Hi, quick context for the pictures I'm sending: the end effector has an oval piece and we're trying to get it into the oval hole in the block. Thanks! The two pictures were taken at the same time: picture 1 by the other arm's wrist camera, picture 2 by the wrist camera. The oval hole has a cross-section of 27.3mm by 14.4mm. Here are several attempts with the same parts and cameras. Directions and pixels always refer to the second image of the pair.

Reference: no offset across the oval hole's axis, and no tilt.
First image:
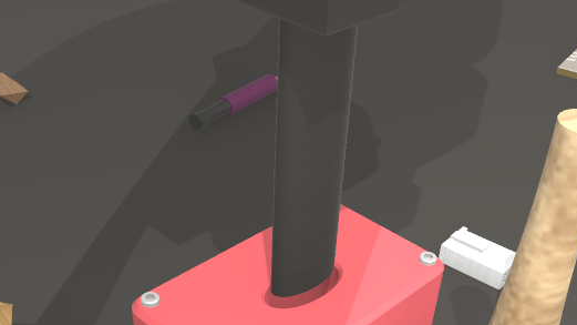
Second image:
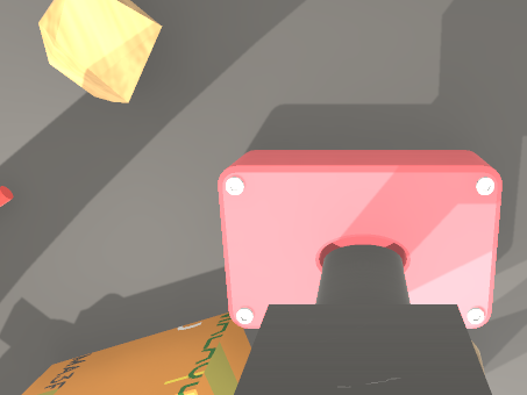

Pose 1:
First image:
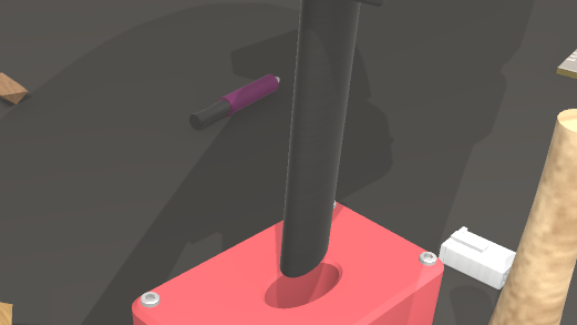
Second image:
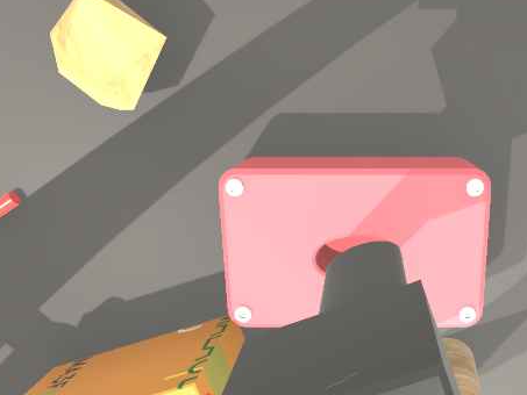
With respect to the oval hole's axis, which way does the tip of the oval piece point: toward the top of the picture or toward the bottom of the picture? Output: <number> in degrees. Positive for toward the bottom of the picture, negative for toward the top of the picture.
-2
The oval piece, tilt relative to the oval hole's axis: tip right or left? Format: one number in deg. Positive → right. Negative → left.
0
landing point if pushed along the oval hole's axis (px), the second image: (363, 254)
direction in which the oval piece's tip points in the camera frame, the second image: [0.00, -0.38, 0.93]
